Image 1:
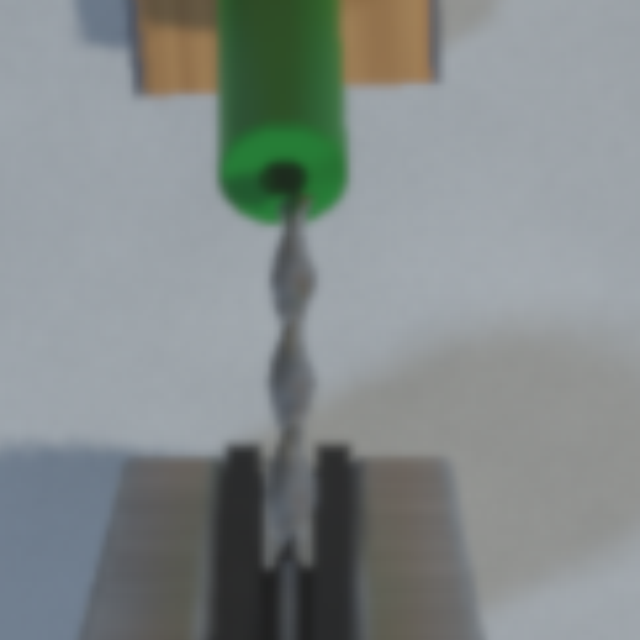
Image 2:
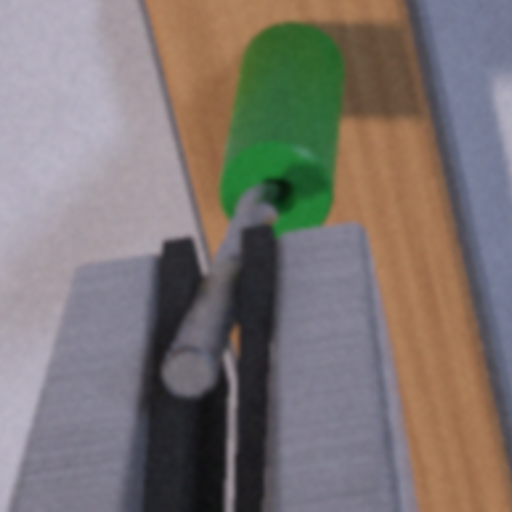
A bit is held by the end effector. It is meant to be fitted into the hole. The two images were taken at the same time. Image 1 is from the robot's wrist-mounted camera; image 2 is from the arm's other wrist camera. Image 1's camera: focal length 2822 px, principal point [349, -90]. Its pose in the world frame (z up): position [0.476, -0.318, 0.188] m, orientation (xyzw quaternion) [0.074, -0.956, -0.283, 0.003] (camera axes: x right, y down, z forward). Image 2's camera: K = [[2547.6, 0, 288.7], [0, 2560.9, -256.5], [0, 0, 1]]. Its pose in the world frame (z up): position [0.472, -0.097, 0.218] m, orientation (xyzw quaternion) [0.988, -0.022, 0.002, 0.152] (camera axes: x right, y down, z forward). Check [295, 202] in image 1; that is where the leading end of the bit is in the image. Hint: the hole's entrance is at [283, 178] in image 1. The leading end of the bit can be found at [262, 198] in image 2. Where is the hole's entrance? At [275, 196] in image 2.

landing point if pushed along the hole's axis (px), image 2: [264, 188]
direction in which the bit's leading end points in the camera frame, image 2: [0.08, -0.03, 1.00]
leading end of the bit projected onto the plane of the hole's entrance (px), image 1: [294, 187]

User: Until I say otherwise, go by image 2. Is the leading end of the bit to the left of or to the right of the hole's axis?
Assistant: left

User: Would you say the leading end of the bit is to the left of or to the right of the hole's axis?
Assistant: left

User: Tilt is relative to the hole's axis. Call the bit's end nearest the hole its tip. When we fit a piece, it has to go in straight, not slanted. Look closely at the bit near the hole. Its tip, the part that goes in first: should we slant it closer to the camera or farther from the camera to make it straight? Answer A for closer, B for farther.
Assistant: A

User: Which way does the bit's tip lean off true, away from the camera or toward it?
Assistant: Away

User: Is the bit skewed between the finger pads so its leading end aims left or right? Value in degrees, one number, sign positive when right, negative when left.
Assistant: 0

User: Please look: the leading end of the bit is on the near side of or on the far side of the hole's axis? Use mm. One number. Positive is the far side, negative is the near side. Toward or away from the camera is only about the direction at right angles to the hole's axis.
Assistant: -0.5
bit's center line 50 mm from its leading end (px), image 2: [191, 366]

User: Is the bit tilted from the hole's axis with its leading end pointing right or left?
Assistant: right

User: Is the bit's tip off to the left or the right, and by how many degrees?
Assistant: The right, 3°
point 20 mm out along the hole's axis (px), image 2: [258, 327]
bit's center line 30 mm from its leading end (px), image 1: [289, 591]
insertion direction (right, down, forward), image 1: [-0.04, -0.54, 0.84]

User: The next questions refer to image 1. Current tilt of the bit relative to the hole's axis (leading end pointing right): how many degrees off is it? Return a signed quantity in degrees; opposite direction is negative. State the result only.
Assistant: 2

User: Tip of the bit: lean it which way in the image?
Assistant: Left
